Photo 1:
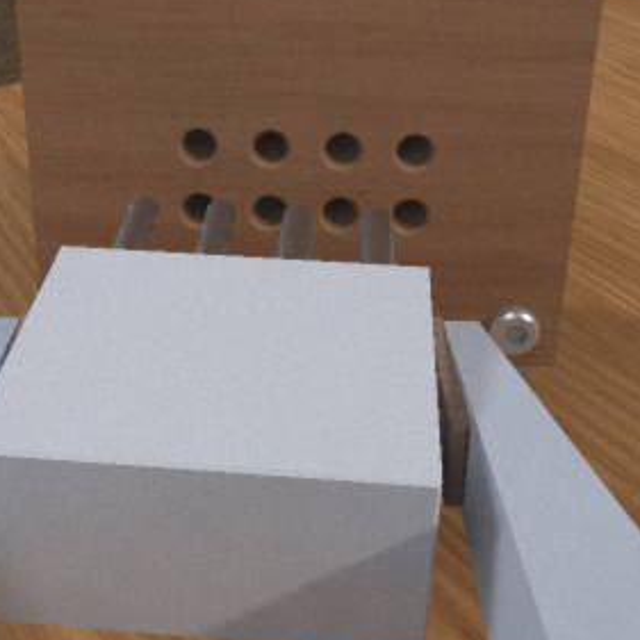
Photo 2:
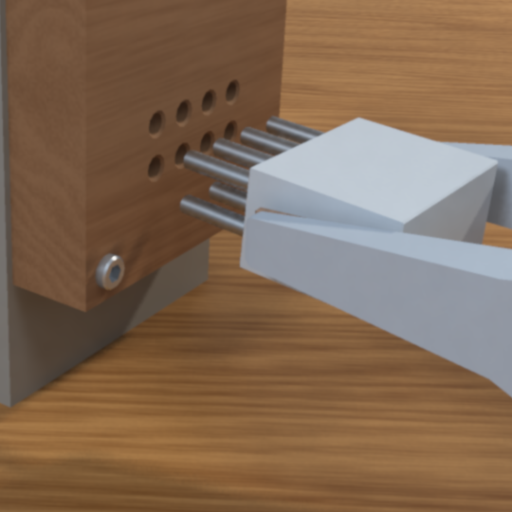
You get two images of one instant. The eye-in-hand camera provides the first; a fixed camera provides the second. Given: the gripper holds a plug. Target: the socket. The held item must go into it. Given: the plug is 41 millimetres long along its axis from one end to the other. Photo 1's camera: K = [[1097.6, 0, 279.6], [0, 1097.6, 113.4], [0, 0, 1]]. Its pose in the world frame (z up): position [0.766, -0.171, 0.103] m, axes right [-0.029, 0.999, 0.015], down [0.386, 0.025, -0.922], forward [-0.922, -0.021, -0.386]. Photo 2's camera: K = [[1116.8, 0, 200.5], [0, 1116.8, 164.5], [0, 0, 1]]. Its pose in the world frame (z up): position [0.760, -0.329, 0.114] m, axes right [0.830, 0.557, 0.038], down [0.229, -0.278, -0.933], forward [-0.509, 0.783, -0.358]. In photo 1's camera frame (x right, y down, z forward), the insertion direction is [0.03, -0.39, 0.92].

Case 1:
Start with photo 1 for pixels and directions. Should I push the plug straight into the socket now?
Not yet. Tilt the plug's back end 3° to the right and 3° toward the viewer, pivoting on its tip. Move the plug 5 mm to the right and 3 mm toward the viewer. Then push it straight in.

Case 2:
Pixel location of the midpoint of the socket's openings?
(305,182)

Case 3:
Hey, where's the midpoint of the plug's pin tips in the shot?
(259,247)

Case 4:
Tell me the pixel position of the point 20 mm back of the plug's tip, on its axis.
(236,369)

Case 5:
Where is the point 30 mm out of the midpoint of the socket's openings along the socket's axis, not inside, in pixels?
(302,335)

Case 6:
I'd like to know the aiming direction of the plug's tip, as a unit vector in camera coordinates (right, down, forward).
[0.09, -0.43, 0.90]

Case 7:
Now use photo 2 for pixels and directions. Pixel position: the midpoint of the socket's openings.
(196,128)

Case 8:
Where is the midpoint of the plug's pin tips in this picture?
(230,162)

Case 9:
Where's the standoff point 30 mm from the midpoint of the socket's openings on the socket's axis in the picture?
(345,167)

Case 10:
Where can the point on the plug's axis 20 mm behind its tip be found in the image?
(328,198)

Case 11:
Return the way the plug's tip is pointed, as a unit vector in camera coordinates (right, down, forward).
[-0.79, -0.29, 0.53]

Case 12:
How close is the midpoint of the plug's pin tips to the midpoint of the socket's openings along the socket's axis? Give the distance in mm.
10 mm

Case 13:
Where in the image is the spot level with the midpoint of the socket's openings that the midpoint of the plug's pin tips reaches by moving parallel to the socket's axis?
(180,149)

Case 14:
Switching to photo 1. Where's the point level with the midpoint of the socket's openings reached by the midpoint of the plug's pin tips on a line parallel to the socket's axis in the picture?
(264,202)

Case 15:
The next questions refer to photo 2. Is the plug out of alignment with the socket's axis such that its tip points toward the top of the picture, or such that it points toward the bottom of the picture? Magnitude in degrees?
4° up

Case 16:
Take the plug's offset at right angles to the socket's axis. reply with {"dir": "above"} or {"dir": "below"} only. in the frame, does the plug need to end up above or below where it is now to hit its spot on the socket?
{"dir": "above"}

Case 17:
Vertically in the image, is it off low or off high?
Low
